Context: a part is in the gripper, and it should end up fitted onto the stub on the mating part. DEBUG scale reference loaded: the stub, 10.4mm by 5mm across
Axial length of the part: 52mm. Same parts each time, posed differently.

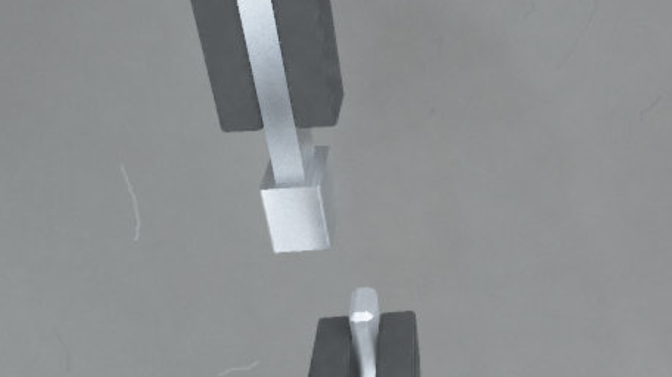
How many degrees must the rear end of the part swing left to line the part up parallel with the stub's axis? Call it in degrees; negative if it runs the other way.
0
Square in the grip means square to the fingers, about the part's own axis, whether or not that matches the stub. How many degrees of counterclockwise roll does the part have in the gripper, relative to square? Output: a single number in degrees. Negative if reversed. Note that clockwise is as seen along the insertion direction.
0
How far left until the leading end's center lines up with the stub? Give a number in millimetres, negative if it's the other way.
-8.1
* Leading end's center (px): (308, 228)

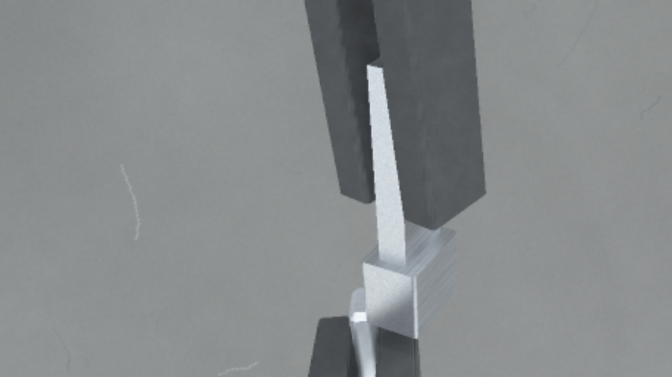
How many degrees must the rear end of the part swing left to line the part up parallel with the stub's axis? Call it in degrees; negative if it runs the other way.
+3
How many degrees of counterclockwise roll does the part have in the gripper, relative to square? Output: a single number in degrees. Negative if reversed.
+13
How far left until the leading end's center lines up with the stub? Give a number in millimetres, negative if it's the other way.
+9.7
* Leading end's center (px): (413, 306)

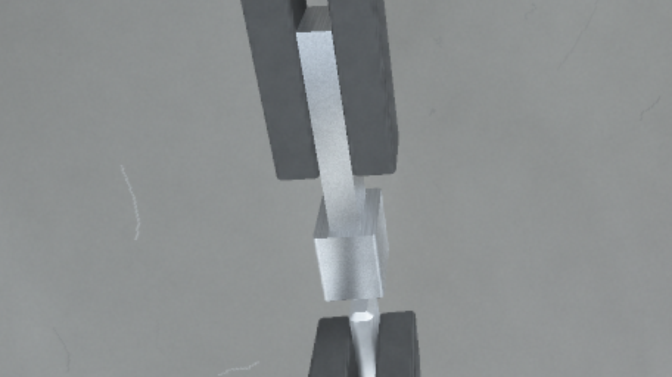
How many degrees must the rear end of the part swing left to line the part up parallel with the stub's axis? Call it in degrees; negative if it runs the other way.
0
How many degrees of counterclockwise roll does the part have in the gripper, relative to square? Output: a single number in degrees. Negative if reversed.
0
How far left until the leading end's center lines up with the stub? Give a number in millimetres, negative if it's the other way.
0.0
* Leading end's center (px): (358, 273)

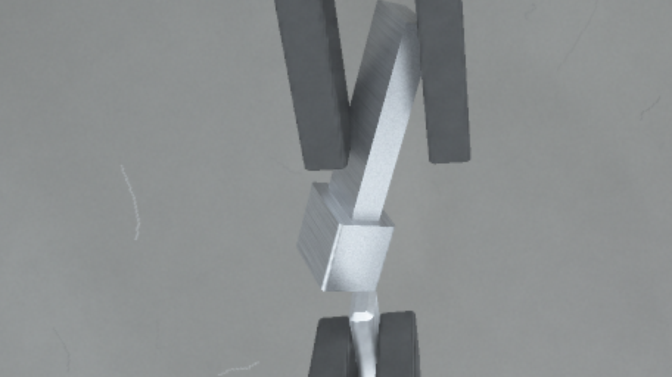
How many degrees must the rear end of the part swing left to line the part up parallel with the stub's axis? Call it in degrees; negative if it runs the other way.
+21
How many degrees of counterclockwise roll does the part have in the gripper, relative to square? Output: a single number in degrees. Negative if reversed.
+27
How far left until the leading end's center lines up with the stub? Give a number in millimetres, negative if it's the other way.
-4.2
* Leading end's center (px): (335, 268)

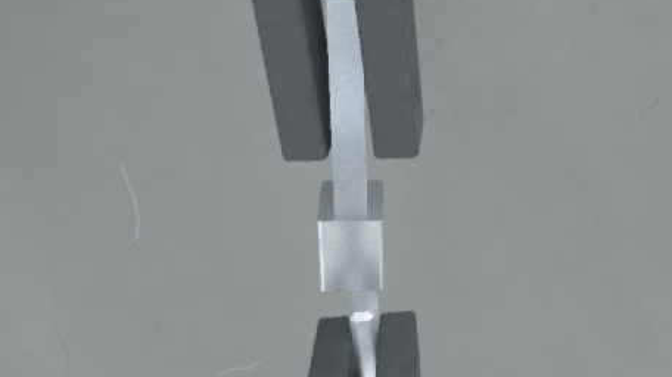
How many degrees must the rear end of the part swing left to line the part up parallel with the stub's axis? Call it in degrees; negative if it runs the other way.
+6
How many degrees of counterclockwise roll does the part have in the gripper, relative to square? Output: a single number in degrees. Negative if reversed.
+8
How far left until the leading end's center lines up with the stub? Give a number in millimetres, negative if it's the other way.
-0.7
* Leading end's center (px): (353, 268)

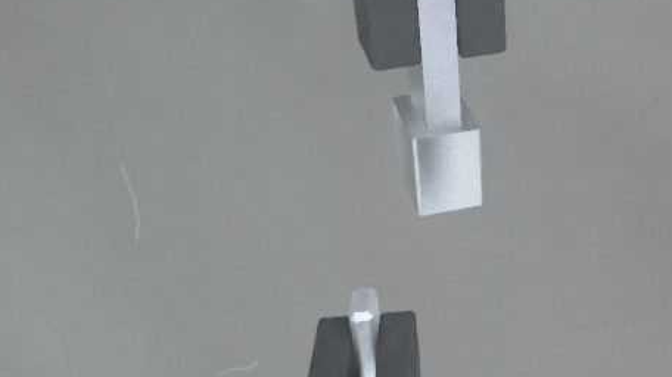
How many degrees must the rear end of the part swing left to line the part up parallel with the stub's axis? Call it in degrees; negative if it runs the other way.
0
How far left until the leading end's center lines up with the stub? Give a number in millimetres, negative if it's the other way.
+16.8
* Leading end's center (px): (440, 187)

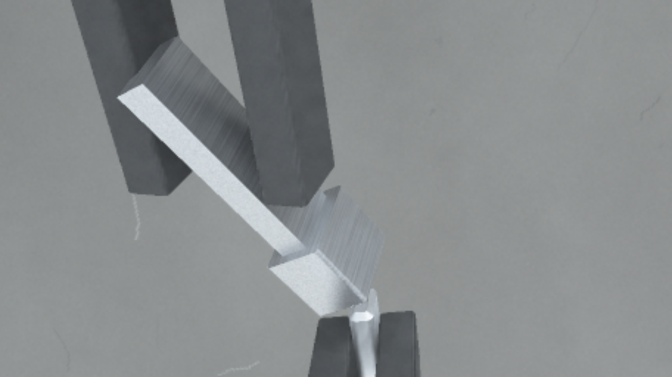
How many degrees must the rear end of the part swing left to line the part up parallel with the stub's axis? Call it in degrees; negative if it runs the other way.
-29
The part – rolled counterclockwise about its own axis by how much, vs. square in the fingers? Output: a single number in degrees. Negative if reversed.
+3
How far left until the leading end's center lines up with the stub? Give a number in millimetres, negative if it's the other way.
-0.8
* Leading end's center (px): (353, 275)

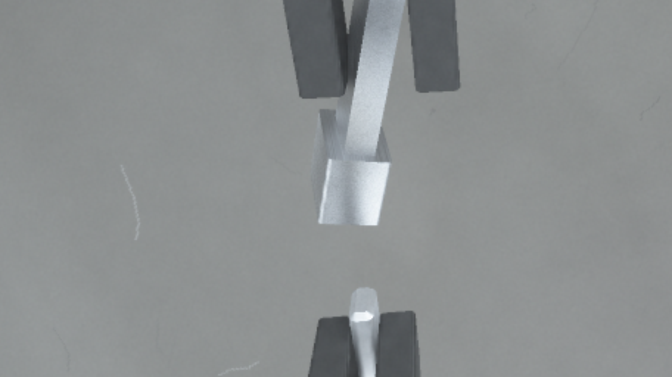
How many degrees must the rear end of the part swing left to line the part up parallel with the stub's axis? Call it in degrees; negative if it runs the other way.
+15
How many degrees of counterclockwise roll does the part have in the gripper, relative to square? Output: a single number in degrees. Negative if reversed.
+12
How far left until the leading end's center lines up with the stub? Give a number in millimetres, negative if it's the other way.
-0.5
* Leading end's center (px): (343, 198)
